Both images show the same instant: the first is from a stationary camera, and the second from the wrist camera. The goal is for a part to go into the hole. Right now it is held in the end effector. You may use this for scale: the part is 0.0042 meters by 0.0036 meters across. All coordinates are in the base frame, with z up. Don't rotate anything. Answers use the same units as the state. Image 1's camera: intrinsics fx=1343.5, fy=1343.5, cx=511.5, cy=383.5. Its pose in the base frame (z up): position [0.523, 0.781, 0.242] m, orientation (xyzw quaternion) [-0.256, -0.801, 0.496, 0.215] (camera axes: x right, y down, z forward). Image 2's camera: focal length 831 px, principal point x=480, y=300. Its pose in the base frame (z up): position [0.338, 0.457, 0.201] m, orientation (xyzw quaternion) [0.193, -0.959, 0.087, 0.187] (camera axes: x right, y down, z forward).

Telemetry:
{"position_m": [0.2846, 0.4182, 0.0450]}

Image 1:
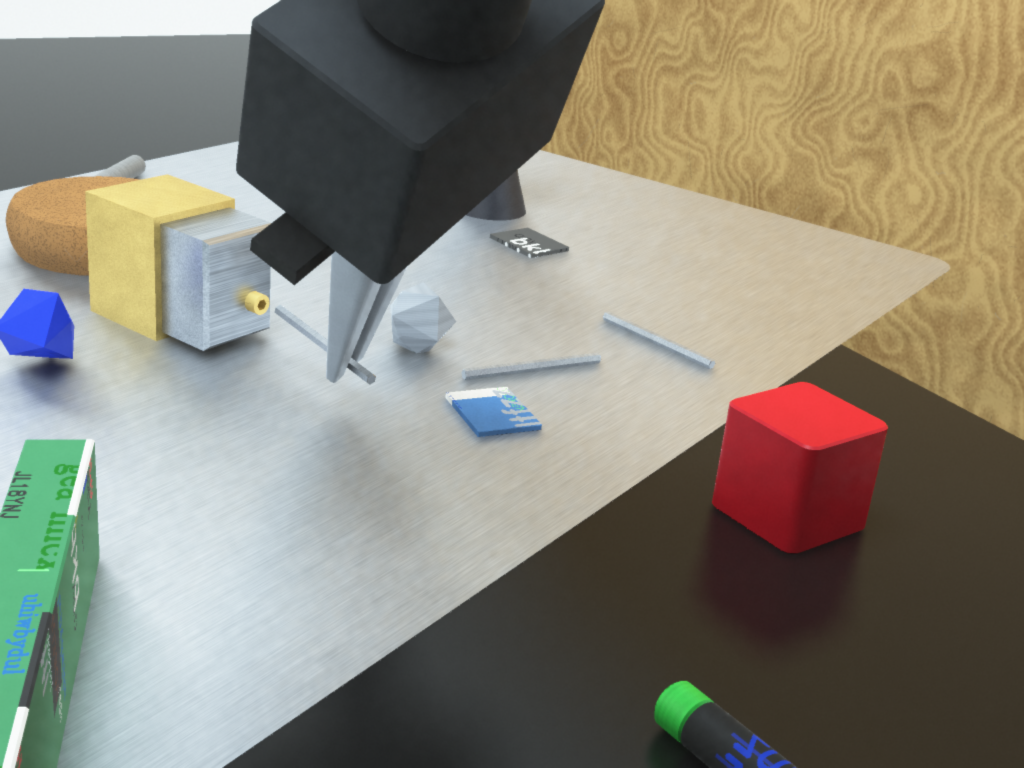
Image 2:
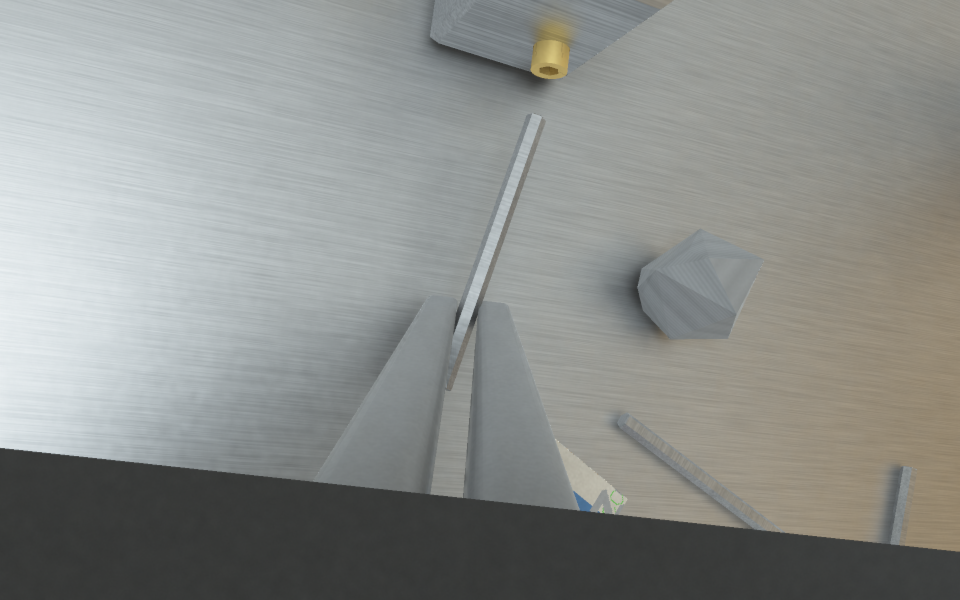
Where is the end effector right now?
[0.2846, 0.4182, 0.0450]
